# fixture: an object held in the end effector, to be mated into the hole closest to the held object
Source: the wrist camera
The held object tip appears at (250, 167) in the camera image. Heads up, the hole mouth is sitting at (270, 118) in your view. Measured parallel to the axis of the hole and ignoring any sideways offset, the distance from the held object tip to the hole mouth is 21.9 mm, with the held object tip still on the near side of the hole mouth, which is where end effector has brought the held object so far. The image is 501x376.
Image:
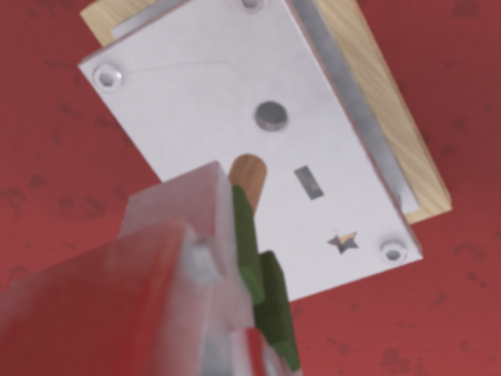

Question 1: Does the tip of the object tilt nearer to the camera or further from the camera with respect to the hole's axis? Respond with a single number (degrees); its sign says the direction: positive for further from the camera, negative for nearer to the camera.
1.0

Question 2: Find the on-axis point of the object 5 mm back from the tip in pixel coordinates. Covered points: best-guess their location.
(245, 180)

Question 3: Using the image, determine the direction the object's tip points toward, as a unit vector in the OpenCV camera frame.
[0.17, -0.57, 0.80]

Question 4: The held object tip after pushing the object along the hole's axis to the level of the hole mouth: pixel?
(266, 118)

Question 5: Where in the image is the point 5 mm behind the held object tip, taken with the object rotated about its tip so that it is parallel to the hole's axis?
(245, 180)

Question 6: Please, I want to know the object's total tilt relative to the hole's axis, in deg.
1.1 degrees
